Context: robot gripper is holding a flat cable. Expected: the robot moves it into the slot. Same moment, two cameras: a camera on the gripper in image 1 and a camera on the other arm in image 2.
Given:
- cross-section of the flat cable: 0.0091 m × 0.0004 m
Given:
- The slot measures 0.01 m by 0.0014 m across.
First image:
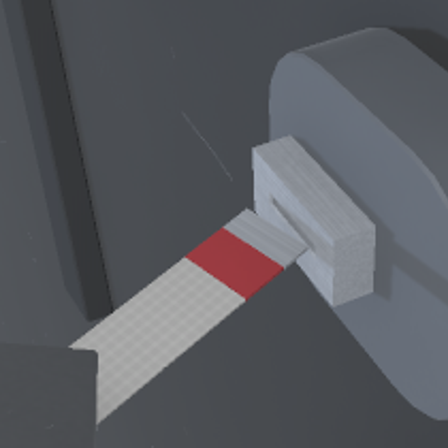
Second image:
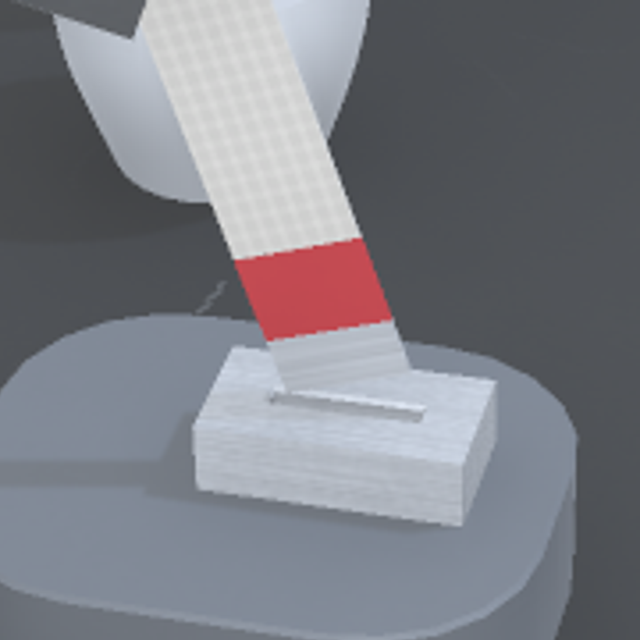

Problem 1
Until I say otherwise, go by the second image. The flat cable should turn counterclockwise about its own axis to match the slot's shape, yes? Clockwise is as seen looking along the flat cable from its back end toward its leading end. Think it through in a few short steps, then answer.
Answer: Across its leading end, its midline runs from [288, 392] to [411, 372]
Matched to the slot, that would run from [287, 394] to [412, 370]
So it's rolled about 3° clockwise
Final answer: Yes

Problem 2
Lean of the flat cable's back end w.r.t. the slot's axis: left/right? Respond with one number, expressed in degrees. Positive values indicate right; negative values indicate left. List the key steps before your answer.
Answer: Leading end at [349, 382]
20 mm back along its center line: [242, 106]
If it were straight, that would be at [342, 111]
The difference has a component of 100.8 px left
At about 16.19 px/mm, that's 100.8 / 16.19 = 6.2 mm
Its back end leans asin(6.2 / 20) = 18° that way, so its leading end points right
Final answer: -18

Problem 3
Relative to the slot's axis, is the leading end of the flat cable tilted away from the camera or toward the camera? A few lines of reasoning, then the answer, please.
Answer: If it were straight, the flat cable would be seen about 55° from end-on
It's seen about 65° from end-on
Its back end leans 65 - 55 = 10° away from the camera, so its leading end points toward the camera
Final answer: Toward

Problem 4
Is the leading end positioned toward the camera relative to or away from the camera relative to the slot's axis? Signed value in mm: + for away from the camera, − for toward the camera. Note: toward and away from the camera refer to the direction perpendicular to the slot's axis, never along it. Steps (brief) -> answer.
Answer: The second image: leading end at [349, 382], slot at [345, 403]
The first image: leading end at [277, 228], slot at [291, 224]
Let g be the gap along the axis, d the offset away from the second image's camera, and s the offset to the right in the second image
s ≈ 0.3 mm
In the second image it looks 1.4 mm out along the axis: 0.82 g + 0.58 d = 1.4
In the first image it looks -0.1 mm across the axis (down is positive): 0.87 d - 0.49 s = -0.1
Solving: g = 1.7 mm, d = 0.1 mm
Final answer: +0.1
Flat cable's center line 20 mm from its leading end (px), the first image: [147, 332]
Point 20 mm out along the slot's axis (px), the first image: [126, 282]
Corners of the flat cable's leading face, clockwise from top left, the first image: [246, 208], [308, 246], [308, 249], [247, 211]
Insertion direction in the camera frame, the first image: [0.92, -0.28, 0.26]
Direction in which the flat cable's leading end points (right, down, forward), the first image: [0.73, -0.48, 0.48]
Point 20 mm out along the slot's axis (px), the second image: [338, 135]
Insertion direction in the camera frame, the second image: [0.03, 0.71, 0.70]
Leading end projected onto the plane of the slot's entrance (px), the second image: [349, 403]
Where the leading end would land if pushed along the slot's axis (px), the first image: [290, 223]

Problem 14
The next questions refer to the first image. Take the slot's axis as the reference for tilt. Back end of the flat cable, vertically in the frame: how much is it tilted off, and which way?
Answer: 16°, down

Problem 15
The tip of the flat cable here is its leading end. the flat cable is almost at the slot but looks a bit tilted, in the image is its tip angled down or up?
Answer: its tip is angled up.
